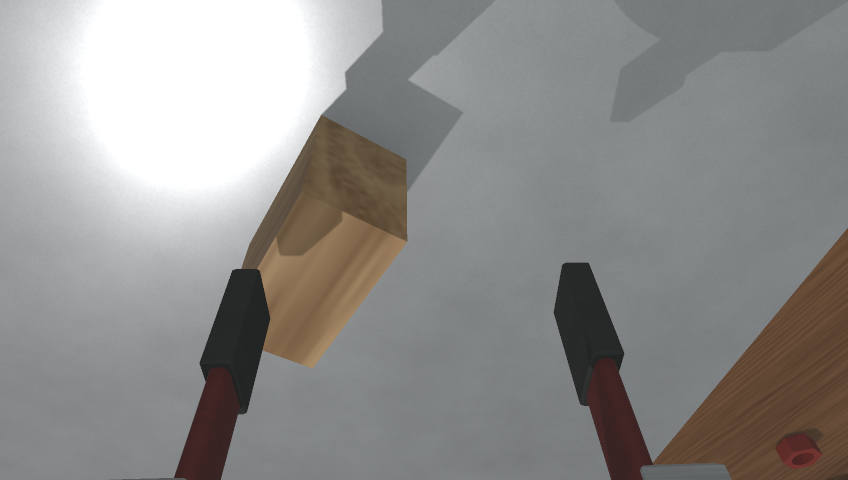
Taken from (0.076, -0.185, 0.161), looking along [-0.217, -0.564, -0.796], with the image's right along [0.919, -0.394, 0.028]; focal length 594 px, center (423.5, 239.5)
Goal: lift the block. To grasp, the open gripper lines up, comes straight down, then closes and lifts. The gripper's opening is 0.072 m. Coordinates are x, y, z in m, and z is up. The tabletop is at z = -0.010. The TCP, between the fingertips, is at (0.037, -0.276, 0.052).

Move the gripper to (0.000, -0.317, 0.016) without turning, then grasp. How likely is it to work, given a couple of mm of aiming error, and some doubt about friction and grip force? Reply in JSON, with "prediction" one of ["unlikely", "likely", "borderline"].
{"prediction": "unlikely"}

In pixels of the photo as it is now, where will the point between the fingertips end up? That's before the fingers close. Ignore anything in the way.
(362, 336)

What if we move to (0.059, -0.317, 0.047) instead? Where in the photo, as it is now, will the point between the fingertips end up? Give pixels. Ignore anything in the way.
(539, 354)

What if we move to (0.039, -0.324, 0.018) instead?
(475, 317)
